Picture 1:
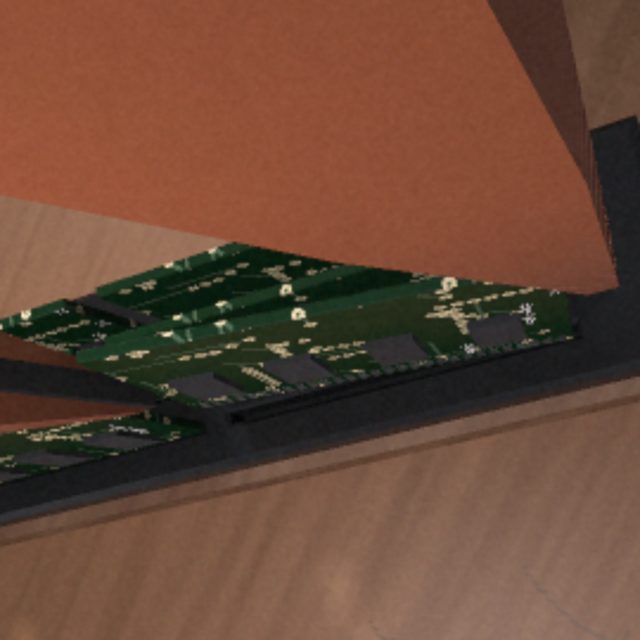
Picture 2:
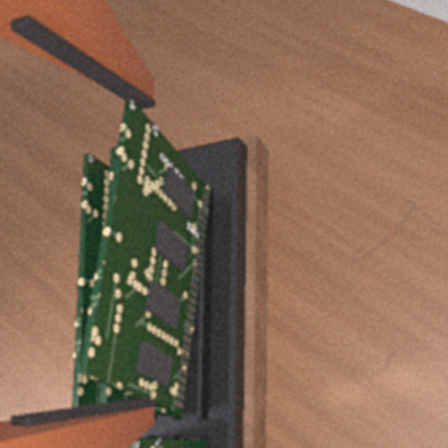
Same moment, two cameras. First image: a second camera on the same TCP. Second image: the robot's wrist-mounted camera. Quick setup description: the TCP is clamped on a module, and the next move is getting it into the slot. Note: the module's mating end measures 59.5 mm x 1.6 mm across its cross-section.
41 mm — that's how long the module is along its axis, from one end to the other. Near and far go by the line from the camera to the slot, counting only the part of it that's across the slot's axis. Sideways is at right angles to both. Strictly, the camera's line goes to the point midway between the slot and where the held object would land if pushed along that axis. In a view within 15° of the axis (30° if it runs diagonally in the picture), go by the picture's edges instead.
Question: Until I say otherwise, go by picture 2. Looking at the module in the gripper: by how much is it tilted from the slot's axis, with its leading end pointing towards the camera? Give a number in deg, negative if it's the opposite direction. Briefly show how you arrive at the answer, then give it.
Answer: Leading end at (194, 297)
30 mm back along its center line: (133, 249)
If it were straight, that would be at (131, 269)
The difference has a component of 7.9 px away from the camera
At about 3.89 px/mm, that's 7.9 / 3.89 = 2.0 mm
Its back end leans asin(2.0 / 30) = 4° that way, so its leading end points towards the camera
Final answer: +4

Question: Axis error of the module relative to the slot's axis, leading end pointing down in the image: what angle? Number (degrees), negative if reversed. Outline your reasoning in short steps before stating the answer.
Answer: Leading end at (194, 297)
30 mm back along its center line: (133, 249)
If it were straight, that would be at (131, 269)
The difference has a component of 19.3 px up in the image
At about 4.75 px/mm, that's 19.3 / 4.75 = 4.1 mm
Its back end leans asin(4.1 / 30) = 8° that way, so its leading end points down in the image
Final answer: +8

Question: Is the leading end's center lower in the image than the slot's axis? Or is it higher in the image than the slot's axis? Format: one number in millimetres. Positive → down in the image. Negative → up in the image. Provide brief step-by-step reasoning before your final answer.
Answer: Leading end at (194, 297), slot at (205, 302)
Gap along the axis ≈ 6.6 mm
Pushed straight in, it lands at (205, 302)
Its miss has a component of 0.3 px up in the image
Scale that way ≈ 3.87 px/mm
Offset = 0.3 / 3.87 = 0.1 mm
Final answer: -0.1

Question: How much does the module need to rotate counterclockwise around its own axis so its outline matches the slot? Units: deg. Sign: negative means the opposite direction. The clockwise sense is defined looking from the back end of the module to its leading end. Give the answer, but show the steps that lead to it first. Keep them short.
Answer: Across its leading end, its midline runs from (179, 410) to (207, 193)
Matched to the slot, that would run from (183, 410) to (204, 193)
So it's rolled about 2° clockwise
Final answer: +2
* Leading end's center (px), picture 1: (377, 370)
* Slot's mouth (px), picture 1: (391, 376)
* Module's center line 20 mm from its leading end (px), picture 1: (345, 344)
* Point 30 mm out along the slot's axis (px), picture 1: (314, 346)
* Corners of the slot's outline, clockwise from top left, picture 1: (231, 412), (572, 322), (575, 335), (232, 423)
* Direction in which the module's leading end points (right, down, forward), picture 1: [0.25, 0.06, 0.97]
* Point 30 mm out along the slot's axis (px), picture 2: (147, 276)
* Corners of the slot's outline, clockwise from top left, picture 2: (204, 194), (211, 193), (206, 416), (199, 415)
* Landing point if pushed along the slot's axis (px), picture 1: (392, 376)

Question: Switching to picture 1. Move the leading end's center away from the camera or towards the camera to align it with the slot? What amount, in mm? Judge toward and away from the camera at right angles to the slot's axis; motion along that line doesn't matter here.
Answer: 0.1 mm away
